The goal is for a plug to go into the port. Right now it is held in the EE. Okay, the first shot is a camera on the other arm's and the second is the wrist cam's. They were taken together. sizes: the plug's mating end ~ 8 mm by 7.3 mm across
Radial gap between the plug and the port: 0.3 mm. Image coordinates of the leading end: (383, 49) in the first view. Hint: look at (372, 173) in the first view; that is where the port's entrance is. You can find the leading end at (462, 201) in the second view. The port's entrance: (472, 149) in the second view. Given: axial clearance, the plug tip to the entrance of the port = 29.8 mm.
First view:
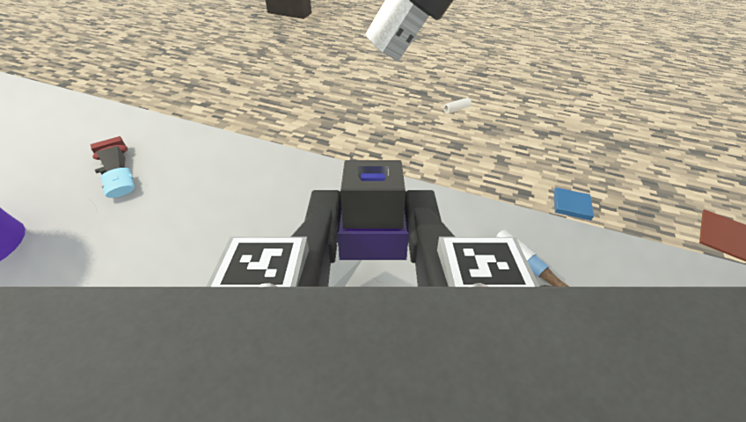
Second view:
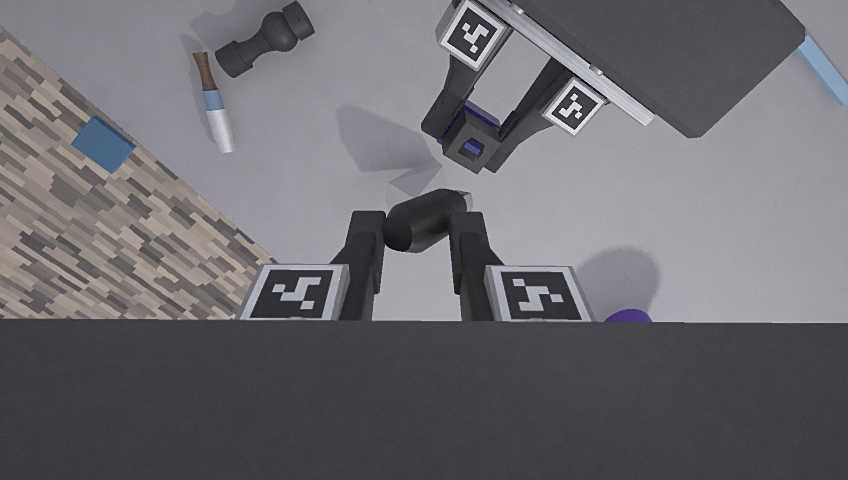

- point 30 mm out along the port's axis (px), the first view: (372, 56)
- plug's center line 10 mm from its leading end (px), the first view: (408, 10)
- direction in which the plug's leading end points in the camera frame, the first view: [-0.55, 0.67, 0.50]
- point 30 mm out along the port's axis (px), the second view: (481, 189)
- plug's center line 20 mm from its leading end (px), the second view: (436, 214)
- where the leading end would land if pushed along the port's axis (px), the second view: (456, 161)
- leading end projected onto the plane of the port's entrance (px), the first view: (381, 160)
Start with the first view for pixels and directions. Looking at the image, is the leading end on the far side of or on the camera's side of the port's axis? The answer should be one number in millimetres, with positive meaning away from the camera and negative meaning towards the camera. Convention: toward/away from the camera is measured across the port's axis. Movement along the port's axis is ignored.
7
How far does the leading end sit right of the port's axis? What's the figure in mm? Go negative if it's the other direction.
2
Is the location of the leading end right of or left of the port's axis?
right
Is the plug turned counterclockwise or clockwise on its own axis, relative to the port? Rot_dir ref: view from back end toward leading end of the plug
counterclockwise
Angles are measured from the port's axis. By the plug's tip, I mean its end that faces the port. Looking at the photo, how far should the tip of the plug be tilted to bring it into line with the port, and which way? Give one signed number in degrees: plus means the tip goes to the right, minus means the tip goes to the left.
33.7°
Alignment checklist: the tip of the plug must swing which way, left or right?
right
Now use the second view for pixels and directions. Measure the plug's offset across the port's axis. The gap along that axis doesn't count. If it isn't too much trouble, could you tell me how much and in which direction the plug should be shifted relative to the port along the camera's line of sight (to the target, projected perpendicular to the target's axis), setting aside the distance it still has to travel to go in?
3 mm toward the camera
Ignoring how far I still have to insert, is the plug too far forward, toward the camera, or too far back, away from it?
It's too far back.
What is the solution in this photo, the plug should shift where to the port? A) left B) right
B
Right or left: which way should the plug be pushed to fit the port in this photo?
It should be pushed to the right.
